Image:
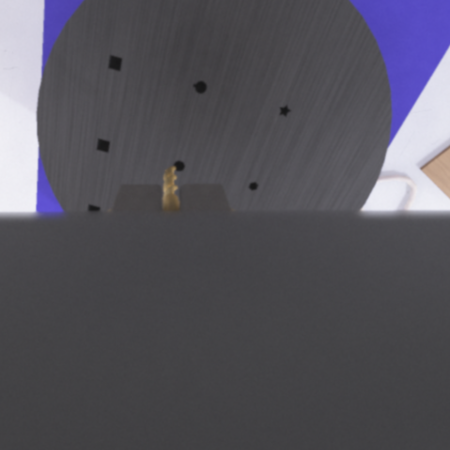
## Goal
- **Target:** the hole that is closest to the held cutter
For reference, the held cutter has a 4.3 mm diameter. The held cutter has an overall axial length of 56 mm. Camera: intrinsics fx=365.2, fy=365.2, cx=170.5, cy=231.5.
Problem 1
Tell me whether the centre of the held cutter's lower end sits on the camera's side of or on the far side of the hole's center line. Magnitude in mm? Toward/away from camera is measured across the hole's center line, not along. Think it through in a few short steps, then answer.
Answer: Leading end at (170, 170), hole at (179, 166)
Gap along the axis ≈ 15.5 mm
Pushed straight in, it lands at (174, 154)
Its miss has a component of 10.7 px towards the camera
Scale that way ≈ 2.43 px/mm
Offset = 10.7 / 2.43 = 4.4 mm
Final answer: camera's side, 4.4 mm
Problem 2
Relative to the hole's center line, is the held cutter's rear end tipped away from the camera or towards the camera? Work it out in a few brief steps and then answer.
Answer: If it were straight, the held cutter would be seen about 24° from end-on
It's seen about 15° from end-on
Its rear end leans 24 - 15 = 9° towards the camera, so its leading end points away from the camera
Final answer: towards
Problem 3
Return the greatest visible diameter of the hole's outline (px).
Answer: 12 px
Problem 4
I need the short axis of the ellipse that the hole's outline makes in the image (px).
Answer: 11 px
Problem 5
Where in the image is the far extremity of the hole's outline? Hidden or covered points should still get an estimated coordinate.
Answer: (177, 171)
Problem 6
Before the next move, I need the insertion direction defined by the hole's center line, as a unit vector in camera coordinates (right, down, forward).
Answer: [0.10, -0.54, 0.84]
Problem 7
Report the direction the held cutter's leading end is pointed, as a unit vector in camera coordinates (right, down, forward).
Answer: [-0.01, -0.42, 0.91]
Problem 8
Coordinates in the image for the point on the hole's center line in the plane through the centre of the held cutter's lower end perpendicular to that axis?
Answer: (175, 183)
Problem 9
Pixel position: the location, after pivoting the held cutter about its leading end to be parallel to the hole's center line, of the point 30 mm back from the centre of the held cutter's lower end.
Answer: (159, 212)
